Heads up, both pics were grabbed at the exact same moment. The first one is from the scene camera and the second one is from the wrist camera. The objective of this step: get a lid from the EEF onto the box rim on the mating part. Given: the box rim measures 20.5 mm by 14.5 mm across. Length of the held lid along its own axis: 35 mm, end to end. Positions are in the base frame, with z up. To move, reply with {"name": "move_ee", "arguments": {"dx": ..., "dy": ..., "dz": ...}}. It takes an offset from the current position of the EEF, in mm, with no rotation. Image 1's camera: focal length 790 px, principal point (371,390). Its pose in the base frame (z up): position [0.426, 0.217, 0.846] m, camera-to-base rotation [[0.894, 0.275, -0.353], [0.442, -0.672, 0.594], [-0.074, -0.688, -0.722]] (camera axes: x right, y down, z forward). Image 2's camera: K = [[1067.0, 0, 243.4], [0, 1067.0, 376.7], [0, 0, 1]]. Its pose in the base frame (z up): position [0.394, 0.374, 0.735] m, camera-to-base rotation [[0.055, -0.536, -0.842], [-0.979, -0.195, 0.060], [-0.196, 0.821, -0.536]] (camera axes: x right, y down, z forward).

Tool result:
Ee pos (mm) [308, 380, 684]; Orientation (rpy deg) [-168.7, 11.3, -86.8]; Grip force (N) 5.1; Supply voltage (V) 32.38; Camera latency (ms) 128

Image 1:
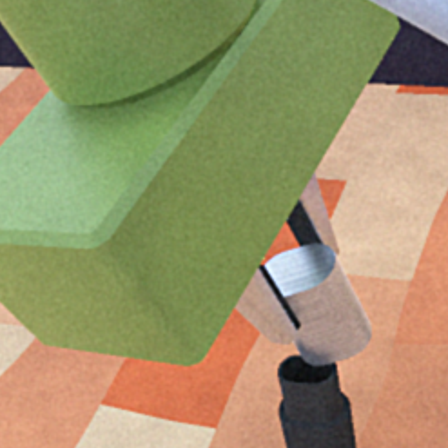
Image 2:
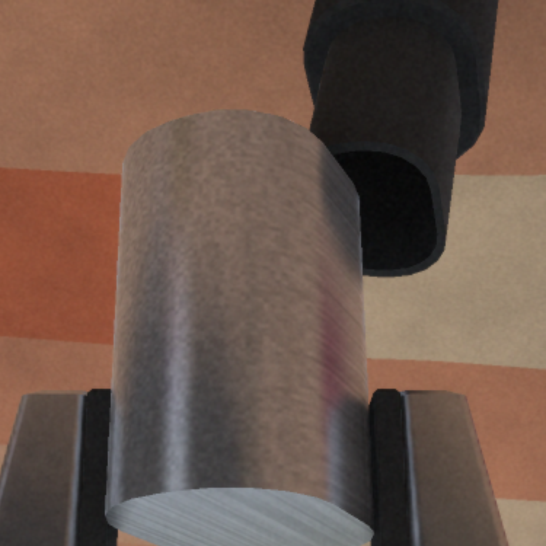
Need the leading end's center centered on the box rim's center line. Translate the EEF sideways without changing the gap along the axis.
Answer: {"name": "move_ee", "arguments": {"dx": -5, "dy": -13, "dz": 0}}
